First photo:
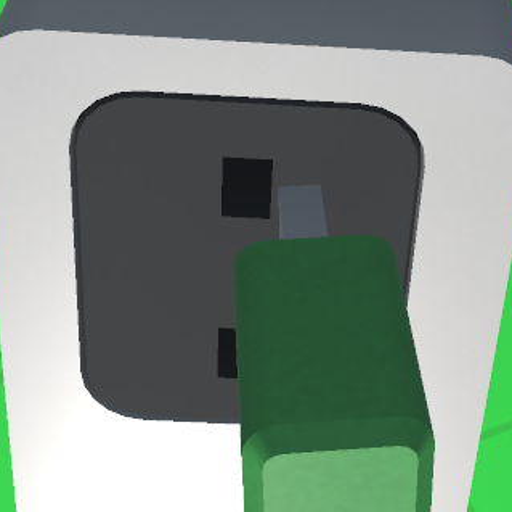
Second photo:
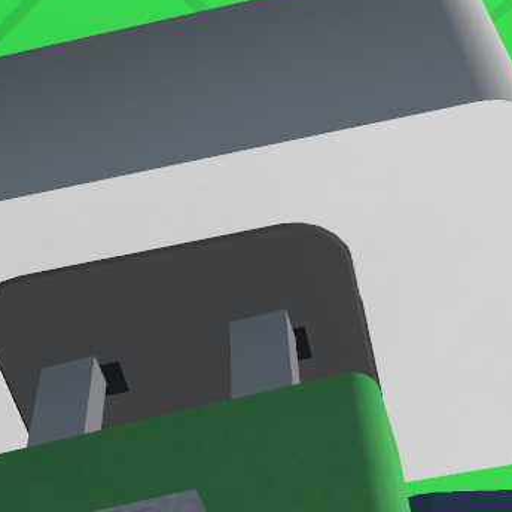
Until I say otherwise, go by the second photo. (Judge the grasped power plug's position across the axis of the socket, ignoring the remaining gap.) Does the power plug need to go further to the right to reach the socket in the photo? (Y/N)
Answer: Y

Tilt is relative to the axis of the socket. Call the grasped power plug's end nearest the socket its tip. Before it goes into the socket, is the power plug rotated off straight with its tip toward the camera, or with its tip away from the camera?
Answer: It's rotated with its tip away from the camera.

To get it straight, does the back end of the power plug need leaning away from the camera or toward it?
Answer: Away from the camera

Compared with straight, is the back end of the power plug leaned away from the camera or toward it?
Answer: Toward the camera

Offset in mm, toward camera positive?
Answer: 5.7 mm

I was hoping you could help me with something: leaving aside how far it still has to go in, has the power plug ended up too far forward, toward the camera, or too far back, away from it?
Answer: forward

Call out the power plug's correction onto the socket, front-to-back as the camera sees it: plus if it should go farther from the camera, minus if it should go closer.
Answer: +5.7 mm

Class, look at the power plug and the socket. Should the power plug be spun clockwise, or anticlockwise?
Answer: clockwise

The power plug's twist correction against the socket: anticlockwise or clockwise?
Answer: The twist correction is clockwise.
